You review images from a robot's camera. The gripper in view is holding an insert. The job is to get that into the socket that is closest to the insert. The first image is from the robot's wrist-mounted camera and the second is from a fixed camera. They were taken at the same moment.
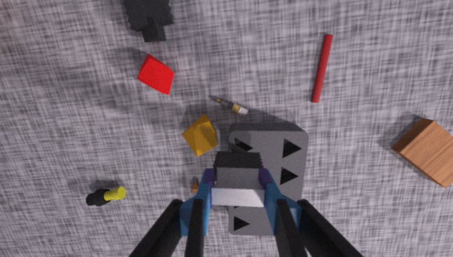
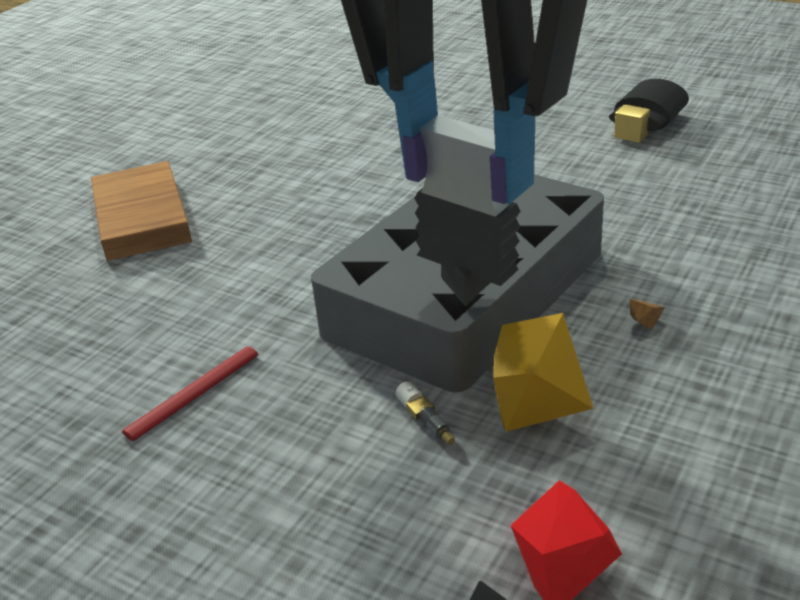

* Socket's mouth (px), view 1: (241, 147)
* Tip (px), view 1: (238, 153)
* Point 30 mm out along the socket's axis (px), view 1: (242, 157)
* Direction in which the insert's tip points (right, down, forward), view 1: [0.06, -0.28, 0.96]
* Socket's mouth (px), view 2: (457, 302)
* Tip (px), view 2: (466, 288)
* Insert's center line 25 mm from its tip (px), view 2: (466, 248)
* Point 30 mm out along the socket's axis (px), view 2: (455, 255)
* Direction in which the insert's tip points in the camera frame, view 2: [0.04, 0.81, 0.59]
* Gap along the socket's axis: 8.4 mm
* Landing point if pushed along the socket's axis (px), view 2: (467, 301)
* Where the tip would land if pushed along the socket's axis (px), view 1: (238, 150)
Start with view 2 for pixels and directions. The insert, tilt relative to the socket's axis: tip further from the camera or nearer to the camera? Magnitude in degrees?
1° further
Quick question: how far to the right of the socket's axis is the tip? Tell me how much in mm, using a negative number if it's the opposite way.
+5.3
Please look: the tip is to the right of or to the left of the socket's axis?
Right
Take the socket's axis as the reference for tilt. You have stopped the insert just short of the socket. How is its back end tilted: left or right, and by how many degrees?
Right, 2°
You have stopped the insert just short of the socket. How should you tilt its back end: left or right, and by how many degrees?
Left, 2°
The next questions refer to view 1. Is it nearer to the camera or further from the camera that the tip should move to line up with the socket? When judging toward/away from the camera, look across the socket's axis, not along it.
Nearer
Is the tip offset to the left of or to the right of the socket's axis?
Left
